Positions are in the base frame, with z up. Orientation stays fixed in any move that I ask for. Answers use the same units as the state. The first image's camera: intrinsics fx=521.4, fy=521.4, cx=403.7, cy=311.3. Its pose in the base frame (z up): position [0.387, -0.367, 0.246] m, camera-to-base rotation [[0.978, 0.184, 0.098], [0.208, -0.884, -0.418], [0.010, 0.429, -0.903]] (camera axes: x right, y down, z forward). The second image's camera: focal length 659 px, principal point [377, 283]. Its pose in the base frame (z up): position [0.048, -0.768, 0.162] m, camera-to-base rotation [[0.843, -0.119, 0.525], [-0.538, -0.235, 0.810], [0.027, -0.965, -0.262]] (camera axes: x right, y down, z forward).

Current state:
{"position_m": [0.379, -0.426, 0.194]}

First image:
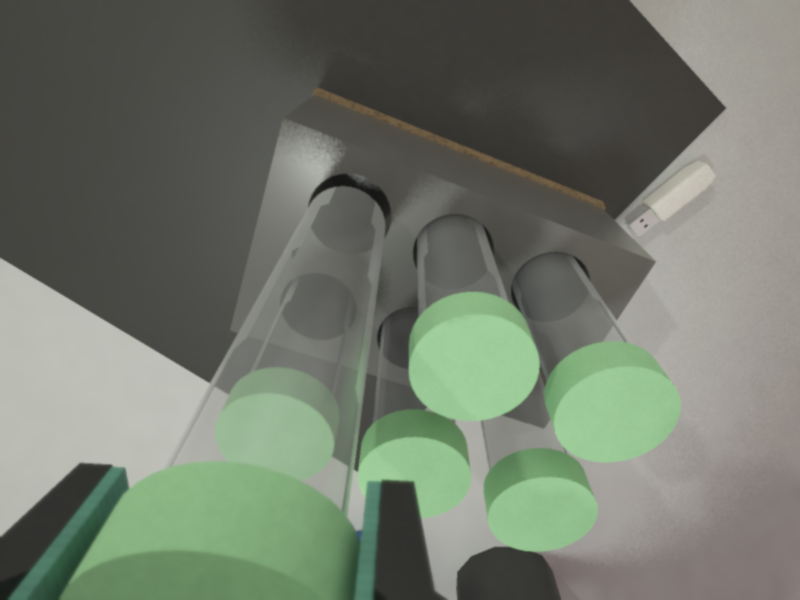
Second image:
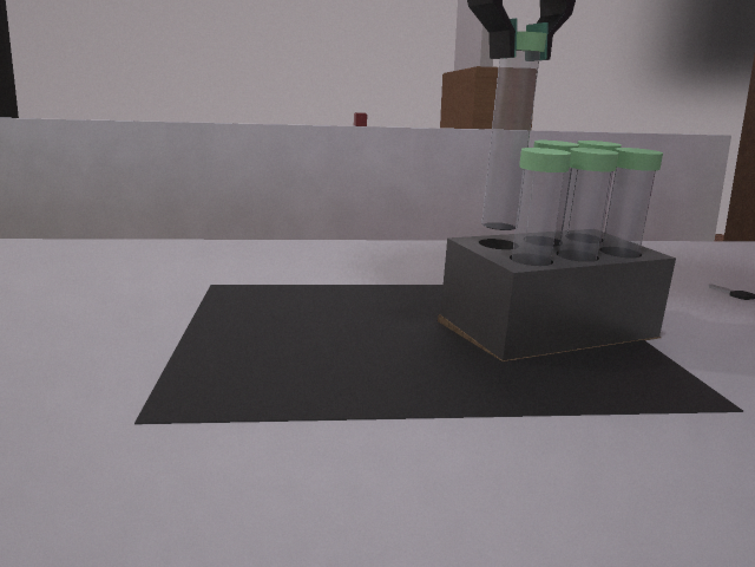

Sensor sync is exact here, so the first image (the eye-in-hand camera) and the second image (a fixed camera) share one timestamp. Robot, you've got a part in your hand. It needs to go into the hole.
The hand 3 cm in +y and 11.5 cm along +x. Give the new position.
[0.494, -0.396, 0.194]
